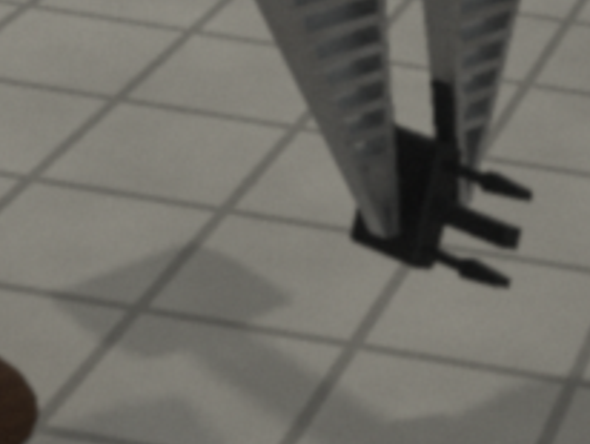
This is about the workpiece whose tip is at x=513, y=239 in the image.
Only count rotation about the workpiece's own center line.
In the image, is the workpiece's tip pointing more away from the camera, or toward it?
toward
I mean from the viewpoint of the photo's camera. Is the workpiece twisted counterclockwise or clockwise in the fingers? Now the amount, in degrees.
clockwise, 24.0 degrees
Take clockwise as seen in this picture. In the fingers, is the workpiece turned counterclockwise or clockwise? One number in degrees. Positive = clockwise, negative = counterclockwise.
24.0
